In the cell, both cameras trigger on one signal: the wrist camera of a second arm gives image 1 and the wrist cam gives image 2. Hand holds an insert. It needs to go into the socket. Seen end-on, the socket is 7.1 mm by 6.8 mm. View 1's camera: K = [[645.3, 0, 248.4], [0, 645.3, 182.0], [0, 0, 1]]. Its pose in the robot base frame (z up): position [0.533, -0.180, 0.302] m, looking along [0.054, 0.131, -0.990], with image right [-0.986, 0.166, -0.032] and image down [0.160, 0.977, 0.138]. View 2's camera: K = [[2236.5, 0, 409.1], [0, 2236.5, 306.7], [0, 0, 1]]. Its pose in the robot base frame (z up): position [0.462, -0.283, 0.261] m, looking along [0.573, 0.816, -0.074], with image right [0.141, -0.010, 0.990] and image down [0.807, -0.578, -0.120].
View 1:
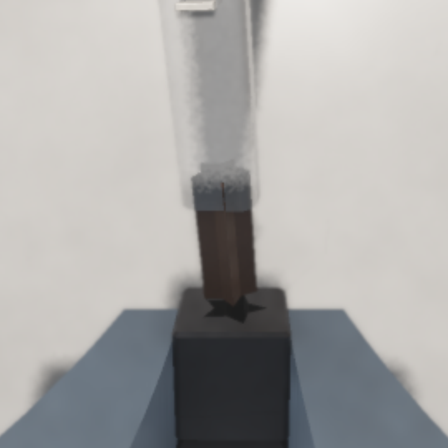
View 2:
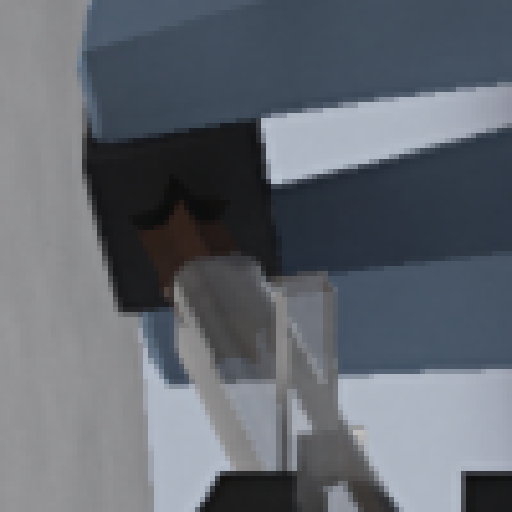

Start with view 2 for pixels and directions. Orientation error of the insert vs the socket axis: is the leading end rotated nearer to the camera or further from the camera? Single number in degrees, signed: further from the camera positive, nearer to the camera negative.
-1
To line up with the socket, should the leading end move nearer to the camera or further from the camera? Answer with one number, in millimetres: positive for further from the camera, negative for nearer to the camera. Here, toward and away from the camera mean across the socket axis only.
-0.3
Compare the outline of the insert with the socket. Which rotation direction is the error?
Clockwise
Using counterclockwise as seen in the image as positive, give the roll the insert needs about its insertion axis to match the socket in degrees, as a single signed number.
10
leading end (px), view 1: [230, 290]
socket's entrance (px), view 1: [232, 307]
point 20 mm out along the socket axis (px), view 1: [231, 122]
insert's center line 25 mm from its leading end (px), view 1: [209, 59]
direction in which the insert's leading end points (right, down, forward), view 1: [0.06, 0.90, 0.43]
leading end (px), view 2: [181, 240]
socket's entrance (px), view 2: [183, 224]
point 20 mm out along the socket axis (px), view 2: [188, 355]
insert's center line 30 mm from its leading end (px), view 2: [296, 459]
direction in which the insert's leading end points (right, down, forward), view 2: [-0.30, -0.42, 0.86]
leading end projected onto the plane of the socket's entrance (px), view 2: [181, 229]
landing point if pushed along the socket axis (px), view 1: [230, 307]
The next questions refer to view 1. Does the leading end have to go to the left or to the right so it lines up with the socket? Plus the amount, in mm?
right, 0.3 mm
